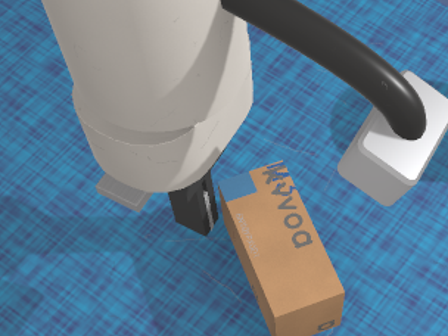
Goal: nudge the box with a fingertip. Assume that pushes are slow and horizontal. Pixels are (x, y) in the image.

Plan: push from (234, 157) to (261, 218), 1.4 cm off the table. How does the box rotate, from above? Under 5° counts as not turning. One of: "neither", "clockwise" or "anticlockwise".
neither
